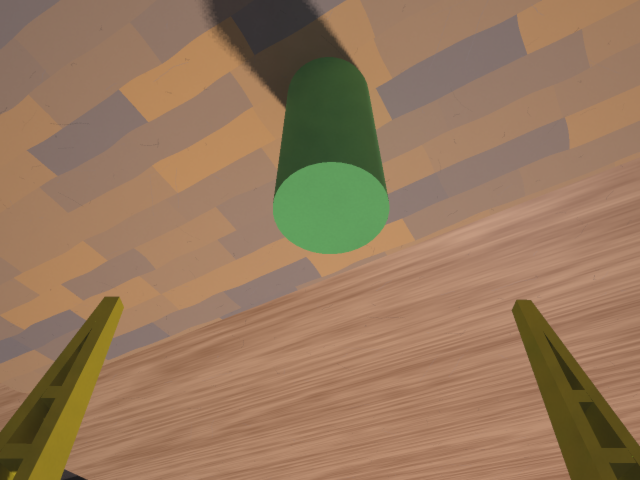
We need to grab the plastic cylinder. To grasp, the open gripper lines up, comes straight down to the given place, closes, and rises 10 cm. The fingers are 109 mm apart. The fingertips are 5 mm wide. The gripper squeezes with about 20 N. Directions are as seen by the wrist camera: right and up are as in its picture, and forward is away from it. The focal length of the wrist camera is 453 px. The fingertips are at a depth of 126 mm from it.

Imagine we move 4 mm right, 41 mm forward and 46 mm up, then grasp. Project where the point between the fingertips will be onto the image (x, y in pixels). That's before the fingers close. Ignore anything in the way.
(330, 164)

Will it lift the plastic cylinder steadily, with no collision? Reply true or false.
true
